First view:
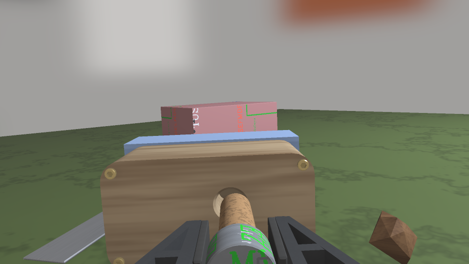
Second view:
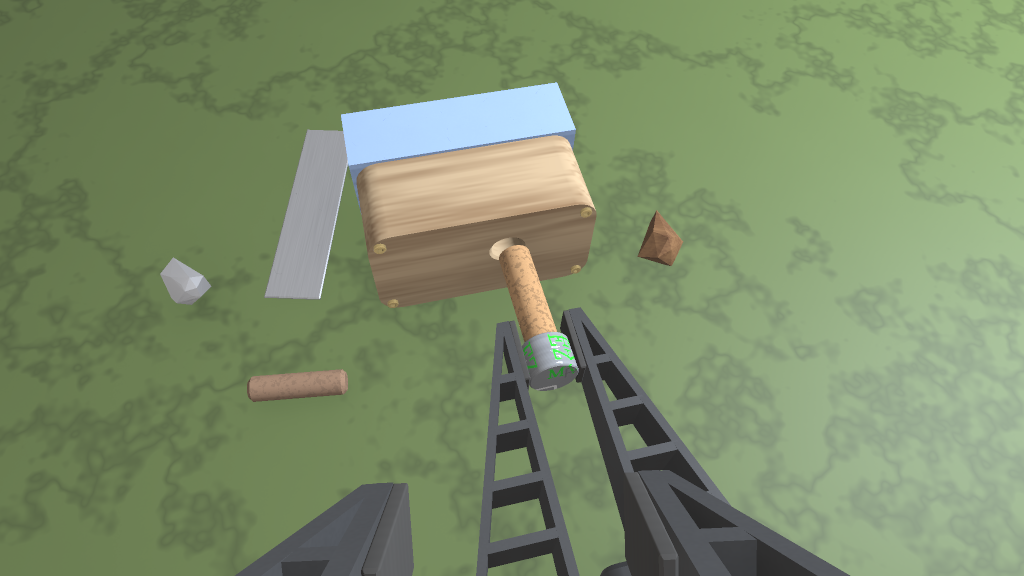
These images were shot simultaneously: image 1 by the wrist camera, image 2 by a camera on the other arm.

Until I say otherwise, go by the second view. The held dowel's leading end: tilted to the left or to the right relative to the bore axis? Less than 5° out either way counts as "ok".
ok
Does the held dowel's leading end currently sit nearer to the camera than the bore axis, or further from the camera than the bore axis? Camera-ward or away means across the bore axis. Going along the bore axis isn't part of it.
further
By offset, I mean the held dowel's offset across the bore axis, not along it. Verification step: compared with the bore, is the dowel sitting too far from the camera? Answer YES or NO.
YES
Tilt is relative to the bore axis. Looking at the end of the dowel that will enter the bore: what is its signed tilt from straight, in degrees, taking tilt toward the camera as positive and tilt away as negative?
-3°
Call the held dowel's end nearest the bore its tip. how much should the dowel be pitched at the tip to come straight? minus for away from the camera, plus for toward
+3°
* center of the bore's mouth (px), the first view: [230, 204]
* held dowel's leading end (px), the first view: [235, 208]
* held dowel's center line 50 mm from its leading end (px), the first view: [239, 258]
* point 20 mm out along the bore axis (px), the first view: [230, 221]
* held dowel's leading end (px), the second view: [514, 255]
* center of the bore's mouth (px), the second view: [507, 249]
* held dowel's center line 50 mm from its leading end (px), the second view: [545, 350]
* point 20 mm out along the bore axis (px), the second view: [518, 286]
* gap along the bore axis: 4 mm
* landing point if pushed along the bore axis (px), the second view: [512, 249]
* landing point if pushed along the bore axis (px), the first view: [235, 205]
